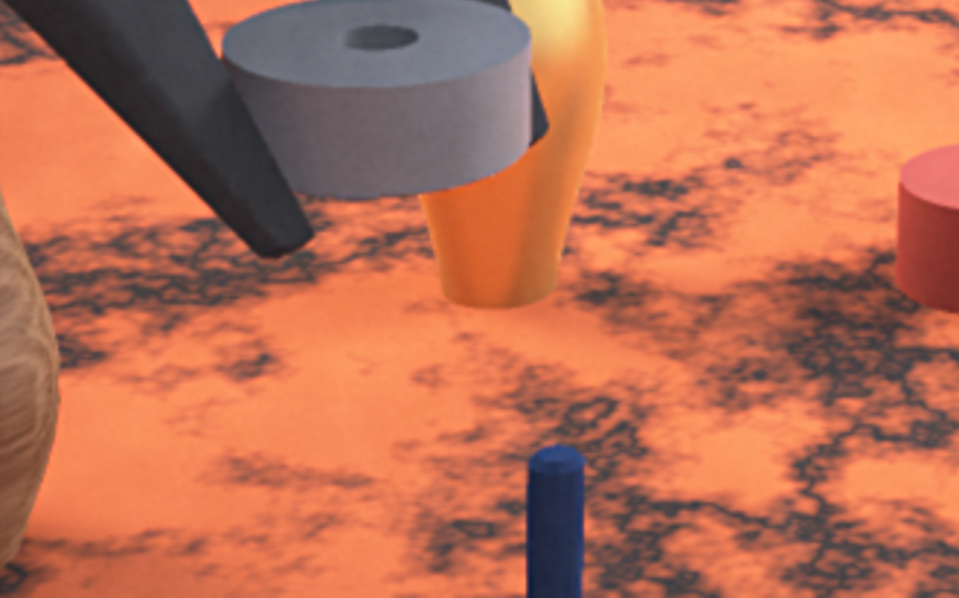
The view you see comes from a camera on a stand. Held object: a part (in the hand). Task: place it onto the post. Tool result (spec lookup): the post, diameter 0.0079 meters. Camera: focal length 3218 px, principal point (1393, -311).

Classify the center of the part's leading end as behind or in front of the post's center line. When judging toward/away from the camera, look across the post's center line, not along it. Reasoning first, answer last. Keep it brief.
Leading end at (377, 145), post at (556, 453)
Gap along the axis ≈ 58.6 mm
Pushed straight on, it lands at (378, 569)
Its miss has a component of 105.1 px toward the viewer
Scale that way ≈ 3.47 px/mm
Offset = 105.1 / 3.47 = 30.3 mm
So: in front
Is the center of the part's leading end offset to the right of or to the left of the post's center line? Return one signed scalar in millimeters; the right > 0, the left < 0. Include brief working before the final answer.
Leading end at (377, 145), post at (556, 453)
Gap along the axis ≈ 58.6 mm
Pushed straight on, it lands at (378, 569)
Its miss has a component of 177.1 px to the left
Scale that way ≈ 7.71 px/mm
Offset = 177.1 / 7.71 = 23.0 mm
So: -23.0
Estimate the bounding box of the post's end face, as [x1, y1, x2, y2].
[536, 444, 575, 462]
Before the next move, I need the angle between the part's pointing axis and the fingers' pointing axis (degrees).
42
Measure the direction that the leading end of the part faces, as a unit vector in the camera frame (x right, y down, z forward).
[-0.07, 0.98, 0.21]
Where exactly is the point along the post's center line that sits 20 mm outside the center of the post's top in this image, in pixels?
(557, 321)
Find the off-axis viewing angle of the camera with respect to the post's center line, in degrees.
64
